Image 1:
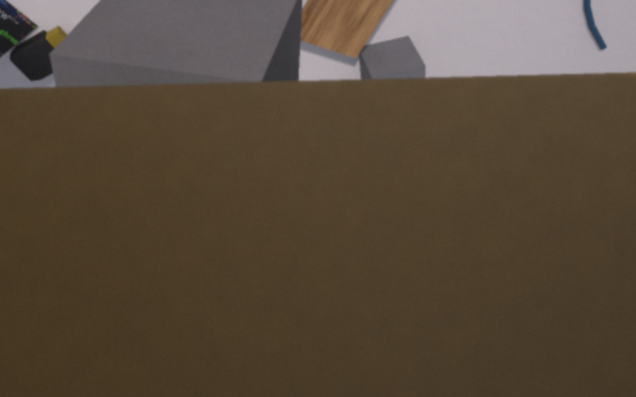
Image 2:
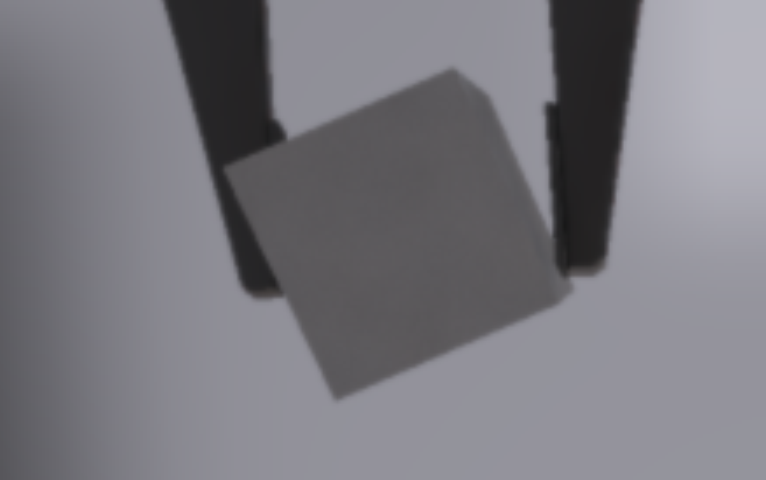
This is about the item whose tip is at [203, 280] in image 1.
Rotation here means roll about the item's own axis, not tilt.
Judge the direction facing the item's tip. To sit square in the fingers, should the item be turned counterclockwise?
no
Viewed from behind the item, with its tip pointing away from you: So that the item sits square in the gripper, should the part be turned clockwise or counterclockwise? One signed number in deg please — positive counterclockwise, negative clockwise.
19
